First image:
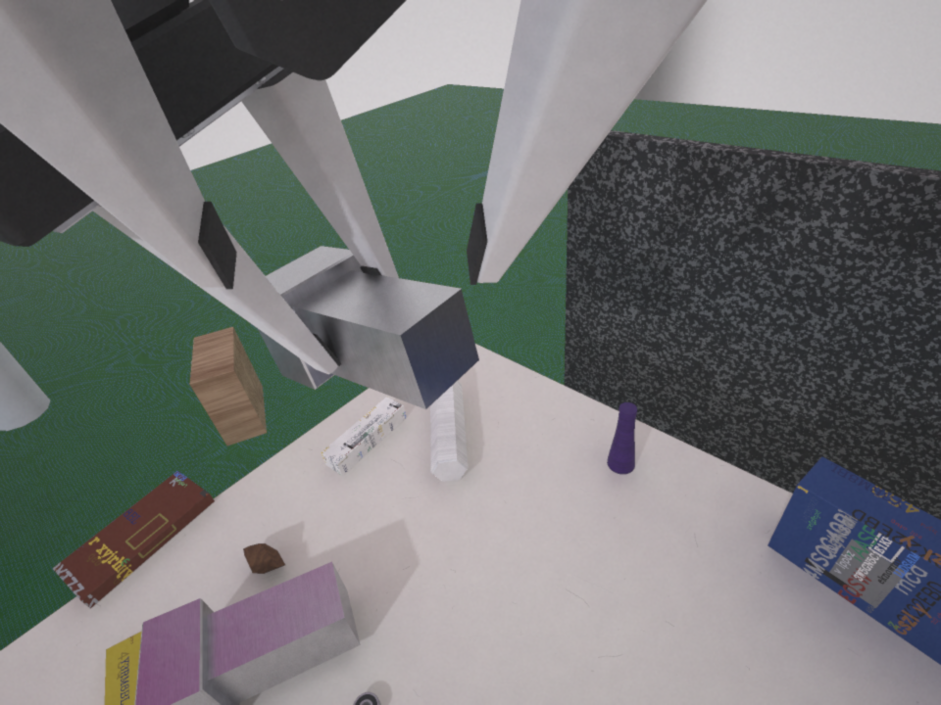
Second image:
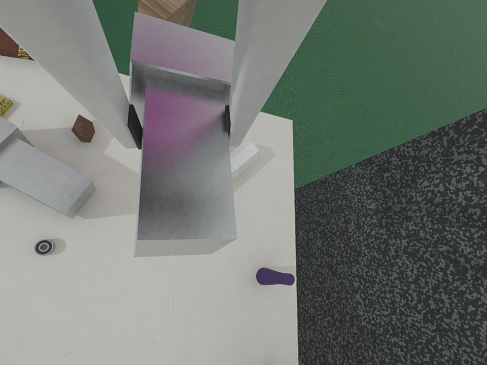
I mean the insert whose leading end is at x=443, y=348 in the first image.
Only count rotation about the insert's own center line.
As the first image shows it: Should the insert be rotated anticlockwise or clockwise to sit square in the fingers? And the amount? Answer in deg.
15.1° anticlockwise
